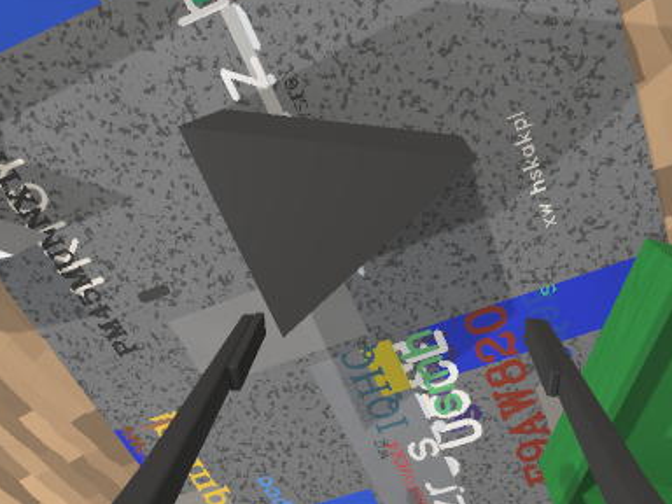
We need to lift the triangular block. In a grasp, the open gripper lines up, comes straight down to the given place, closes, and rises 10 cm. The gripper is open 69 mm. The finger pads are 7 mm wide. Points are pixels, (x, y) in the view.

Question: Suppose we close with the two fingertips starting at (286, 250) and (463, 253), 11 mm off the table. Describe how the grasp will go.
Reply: A finger hits the triangular block on the way in.
